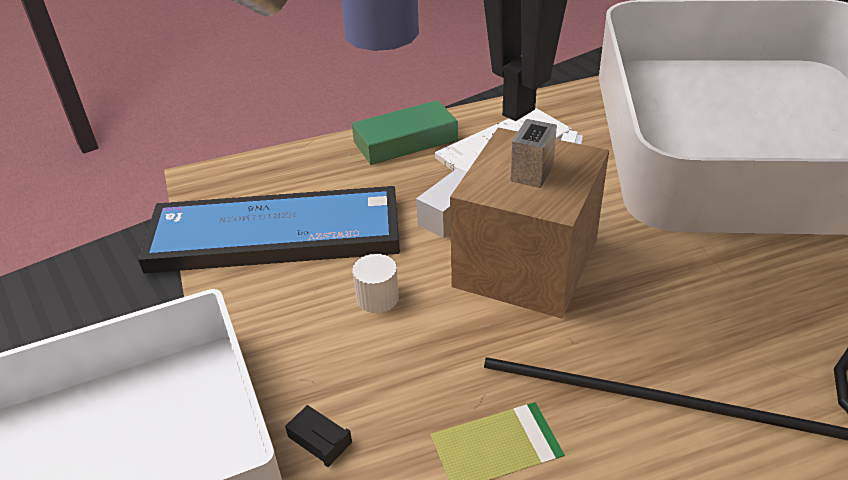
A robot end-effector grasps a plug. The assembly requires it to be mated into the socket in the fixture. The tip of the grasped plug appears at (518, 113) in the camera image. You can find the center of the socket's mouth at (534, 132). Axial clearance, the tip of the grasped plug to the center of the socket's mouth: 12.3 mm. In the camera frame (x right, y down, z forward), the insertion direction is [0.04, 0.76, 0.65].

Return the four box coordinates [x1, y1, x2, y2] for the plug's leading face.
[502, 104, 535, 122]

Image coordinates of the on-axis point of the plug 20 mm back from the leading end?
(521, 70)

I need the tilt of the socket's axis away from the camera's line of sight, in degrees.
58°

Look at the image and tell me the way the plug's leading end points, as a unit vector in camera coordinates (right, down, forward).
[0.03, 0.76, 0.64]

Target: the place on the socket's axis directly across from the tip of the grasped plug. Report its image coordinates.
(536, 108)

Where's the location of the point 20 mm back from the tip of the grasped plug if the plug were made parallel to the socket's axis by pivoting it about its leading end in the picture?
(520, 70)

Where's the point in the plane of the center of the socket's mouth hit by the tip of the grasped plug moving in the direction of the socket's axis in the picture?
(517, 137)

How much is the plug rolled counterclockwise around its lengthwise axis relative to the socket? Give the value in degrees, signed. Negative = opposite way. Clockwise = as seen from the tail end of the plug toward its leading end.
-21

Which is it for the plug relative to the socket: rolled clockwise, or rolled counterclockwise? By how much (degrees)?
Clockwise, 21°

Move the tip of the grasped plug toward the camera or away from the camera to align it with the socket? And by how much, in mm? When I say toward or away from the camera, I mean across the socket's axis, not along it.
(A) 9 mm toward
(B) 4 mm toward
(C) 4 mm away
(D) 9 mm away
C

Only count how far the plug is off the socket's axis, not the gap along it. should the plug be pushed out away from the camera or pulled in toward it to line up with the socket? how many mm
pushed out away from the camera, 4 mm
